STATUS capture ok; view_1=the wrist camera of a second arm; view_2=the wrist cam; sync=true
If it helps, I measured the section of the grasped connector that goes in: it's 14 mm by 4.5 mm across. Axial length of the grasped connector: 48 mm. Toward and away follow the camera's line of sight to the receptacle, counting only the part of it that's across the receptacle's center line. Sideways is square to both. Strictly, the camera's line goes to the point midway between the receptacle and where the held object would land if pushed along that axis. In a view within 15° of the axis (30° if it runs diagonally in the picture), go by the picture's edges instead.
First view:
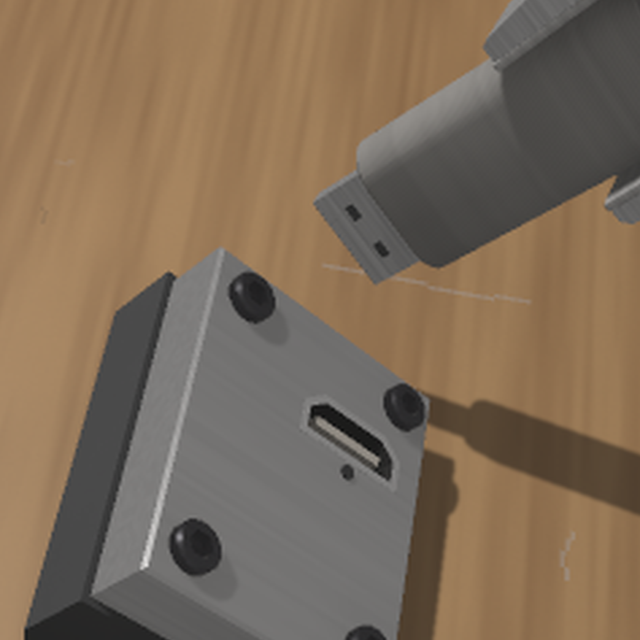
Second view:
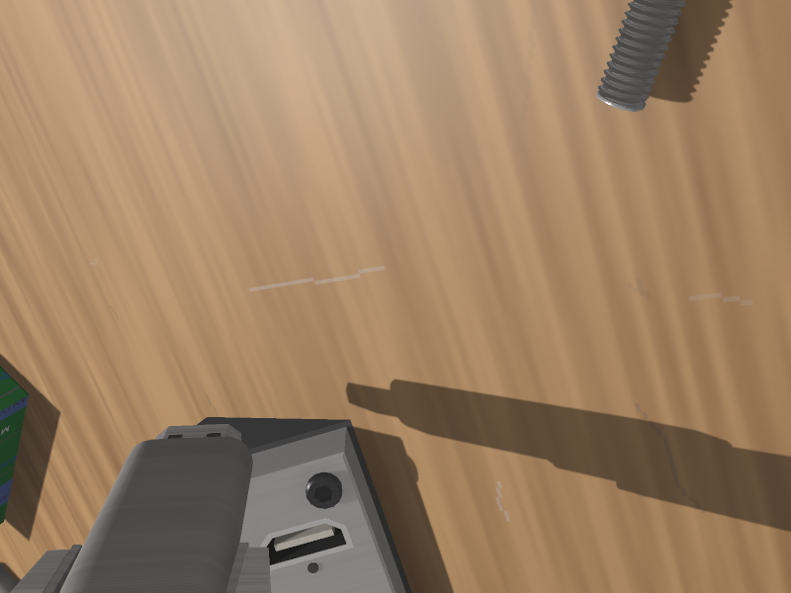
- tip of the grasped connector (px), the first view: (348, 236)
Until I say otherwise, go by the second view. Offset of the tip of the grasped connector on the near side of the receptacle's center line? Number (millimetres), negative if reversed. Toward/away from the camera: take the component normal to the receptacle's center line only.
17.3
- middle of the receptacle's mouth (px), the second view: (303, 542)
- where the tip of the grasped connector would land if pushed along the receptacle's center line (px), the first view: (331, 248)
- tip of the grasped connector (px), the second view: (199, 436)
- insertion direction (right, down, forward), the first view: [-0.60, 0.29, 0.75]
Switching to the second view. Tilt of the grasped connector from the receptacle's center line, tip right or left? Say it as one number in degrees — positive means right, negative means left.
-4
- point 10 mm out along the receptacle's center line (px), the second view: (298, 578)
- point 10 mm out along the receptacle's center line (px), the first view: (408, 408)
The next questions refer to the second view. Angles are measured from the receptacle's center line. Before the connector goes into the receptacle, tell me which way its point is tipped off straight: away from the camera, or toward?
Away
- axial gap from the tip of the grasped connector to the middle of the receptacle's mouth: 3.3 mm
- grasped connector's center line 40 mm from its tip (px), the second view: (149, 588)
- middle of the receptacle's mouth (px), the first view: (352, 438)
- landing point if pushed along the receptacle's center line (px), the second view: (203, 427)
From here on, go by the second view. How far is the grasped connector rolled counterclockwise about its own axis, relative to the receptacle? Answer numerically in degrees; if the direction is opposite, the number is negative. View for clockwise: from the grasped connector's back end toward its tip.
-17
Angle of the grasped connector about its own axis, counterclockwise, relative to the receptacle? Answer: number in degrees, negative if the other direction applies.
-17
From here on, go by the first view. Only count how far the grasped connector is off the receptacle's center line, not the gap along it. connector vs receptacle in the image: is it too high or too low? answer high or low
high
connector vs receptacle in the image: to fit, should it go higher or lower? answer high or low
low
